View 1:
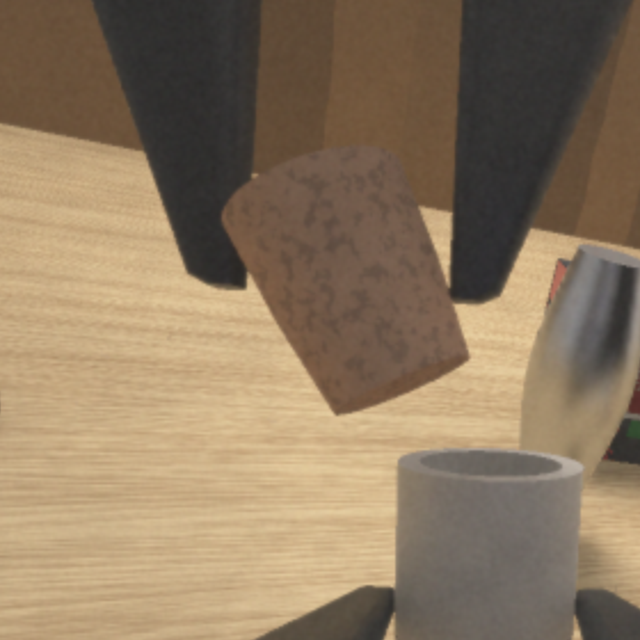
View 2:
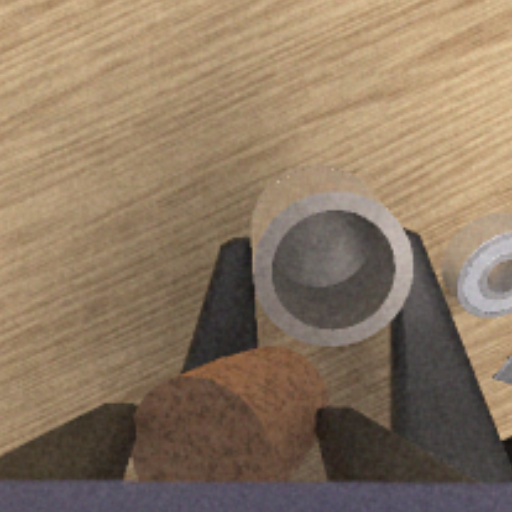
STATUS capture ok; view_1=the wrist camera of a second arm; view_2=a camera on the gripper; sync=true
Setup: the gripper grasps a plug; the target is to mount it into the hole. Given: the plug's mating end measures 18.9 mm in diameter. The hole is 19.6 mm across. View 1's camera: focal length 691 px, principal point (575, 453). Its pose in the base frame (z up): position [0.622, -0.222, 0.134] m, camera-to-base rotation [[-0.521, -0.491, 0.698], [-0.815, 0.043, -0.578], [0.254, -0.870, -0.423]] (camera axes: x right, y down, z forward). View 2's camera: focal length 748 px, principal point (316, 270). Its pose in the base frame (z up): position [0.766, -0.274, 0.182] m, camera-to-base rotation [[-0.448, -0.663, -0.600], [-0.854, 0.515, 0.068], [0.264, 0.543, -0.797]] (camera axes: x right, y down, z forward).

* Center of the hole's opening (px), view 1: (492, 462)
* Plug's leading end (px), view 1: (403, 385)
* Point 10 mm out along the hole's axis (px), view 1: (495, 390)
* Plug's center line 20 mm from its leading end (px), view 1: (326, 218)
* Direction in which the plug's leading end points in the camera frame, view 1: [0.41, 0.91, 0.06]
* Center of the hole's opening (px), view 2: (334, 271)
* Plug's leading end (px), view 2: (277, 399)
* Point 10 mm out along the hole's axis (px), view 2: (342, 290)
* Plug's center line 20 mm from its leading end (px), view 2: (210, 449)
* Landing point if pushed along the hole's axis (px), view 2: (274, 368)
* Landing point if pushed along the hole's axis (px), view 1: (401, 483)
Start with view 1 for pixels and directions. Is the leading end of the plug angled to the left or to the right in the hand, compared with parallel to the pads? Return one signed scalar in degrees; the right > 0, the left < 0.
28
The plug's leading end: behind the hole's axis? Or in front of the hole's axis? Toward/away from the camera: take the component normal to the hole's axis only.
In front
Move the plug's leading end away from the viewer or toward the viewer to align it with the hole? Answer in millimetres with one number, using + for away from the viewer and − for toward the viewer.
15
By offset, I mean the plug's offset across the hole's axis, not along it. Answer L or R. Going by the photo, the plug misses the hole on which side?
L
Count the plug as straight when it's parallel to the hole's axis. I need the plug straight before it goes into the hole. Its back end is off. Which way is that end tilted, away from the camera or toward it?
Away from the camera.
